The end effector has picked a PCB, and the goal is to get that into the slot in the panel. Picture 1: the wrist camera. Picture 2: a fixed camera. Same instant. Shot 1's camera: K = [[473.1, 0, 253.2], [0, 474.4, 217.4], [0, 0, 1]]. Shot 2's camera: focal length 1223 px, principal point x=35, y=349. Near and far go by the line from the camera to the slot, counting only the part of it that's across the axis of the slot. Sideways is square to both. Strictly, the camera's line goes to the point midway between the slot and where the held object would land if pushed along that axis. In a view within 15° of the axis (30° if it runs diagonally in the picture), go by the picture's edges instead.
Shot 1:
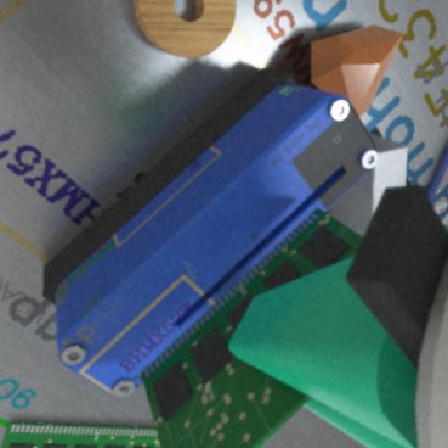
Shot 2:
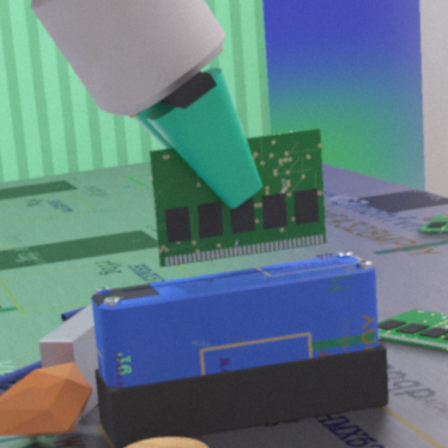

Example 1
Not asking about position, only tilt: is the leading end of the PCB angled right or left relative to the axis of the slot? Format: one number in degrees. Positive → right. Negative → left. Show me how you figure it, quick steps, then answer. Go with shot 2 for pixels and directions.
Leading end at x=243, y=255
20 mm back along its center line: x=240, y=208
If it were straight, that would be at x=240, y=208
The difference has a component of 0.0 px left
At about 2.41 px/mm, that's 0.0 / 2.41 = 0.0 mm
Its tail end leans asin(0.0 / 20) = 0° that way
Answer: 0

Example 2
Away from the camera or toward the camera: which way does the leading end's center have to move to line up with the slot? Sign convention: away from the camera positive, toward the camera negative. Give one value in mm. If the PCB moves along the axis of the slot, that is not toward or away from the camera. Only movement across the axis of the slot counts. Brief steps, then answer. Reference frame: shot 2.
Shot 2: leading end at x=243, y=255, slot at x=208, y=278
Shot 1: leading end at x=231, y=290, slot at x=261, y=246
Let g be the gap along the axis, d the offset away from shot 2's camera, and s the offset to the right in shot 2
s ≈ 15.6 mm
In shot 2 it looks 8.7 mm out along the axis: 0.97 g + 0.23 d = 8.7
In shot 1 it looks 2.9 mm out along the axis: 0.56 g + 0.79 d - 0.26 s = 2.9
Solving: g = 8.3 mm, d = 2.9 mm
Answer: -2.9

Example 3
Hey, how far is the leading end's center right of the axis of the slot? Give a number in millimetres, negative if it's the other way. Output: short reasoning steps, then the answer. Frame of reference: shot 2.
Leading end at x=243, y=255, slot at x=208, y=278
Gap along the axis ≈ 8.3 mm
Pushed straight in, it lands at x=244, y=274
Its miss has a component of 36.9 px right
Scale that way ≈ 2.37 px/mm
Offset = 36.9 / 2.37 = 15.6 mm
Answer: +15.6
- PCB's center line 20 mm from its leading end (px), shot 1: x=256, y=325
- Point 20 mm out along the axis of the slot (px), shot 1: x=288, y=274
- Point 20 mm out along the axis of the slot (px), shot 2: x=204, y=232
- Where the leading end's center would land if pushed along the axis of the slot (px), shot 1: x=222, y=277
